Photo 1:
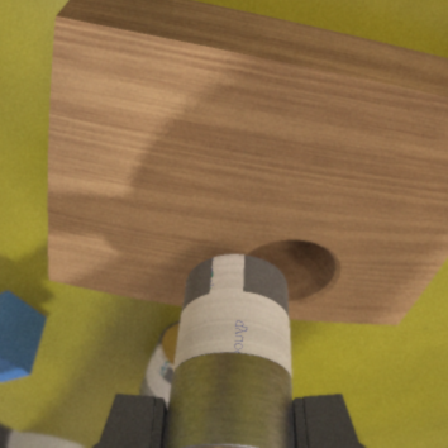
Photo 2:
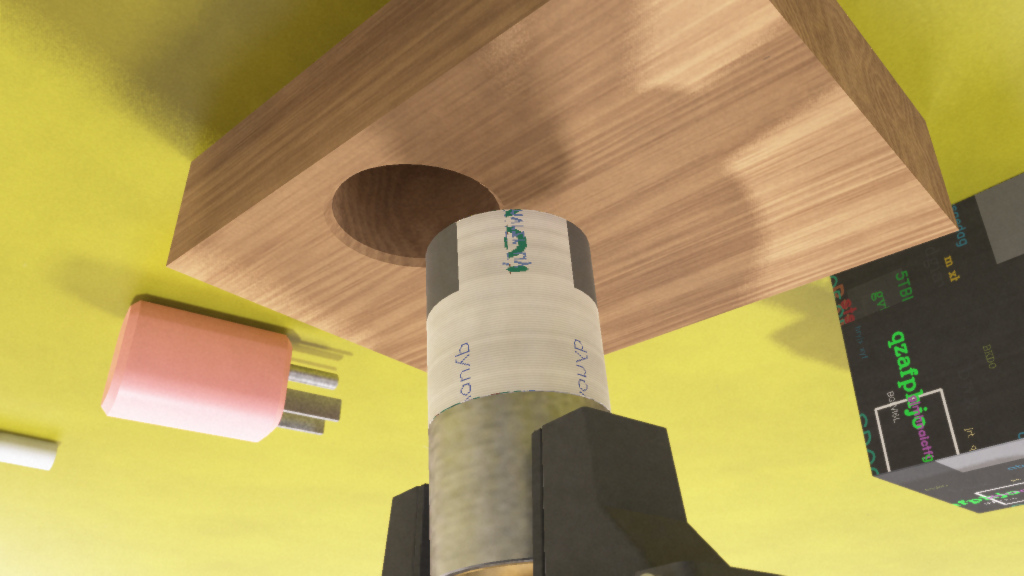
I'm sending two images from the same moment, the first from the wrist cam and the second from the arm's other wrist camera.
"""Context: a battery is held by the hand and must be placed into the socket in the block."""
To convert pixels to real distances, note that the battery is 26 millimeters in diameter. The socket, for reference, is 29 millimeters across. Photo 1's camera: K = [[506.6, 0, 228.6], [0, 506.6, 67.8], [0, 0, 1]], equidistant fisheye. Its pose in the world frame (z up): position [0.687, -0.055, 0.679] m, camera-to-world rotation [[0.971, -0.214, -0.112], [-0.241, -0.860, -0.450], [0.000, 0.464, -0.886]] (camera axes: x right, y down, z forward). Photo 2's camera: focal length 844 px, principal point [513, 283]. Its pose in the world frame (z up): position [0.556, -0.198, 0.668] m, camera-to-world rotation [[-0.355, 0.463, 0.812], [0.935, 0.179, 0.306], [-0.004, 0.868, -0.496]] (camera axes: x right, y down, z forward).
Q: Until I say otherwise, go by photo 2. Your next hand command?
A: Swing the battery's back end 4 degrees to the left, pivoting on its tip. Shift the battery 15.2 mm to the left and 7.8 mm further from the camera. Then guide it straight in.
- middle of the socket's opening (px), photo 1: [286, 276]
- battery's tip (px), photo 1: [236, 287]
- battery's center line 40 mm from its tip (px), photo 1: [229, 426]
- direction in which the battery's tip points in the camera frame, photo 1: [0.05, -0.42, 0.91]
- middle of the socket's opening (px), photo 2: [416, 220]
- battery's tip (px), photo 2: [507, 254]
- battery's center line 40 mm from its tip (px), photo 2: [525, 505]
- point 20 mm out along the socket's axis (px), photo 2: [409, 324]
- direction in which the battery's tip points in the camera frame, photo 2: [-0.06, -0.86, 0.50]
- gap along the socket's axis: 10.9 mm
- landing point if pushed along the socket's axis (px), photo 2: [508, 198]
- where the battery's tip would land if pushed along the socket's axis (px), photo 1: [236, 256]

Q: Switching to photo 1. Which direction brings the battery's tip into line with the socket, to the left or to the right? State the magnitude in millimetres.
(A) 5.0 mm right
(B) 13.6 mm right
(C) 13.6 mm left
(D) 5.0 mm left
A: B
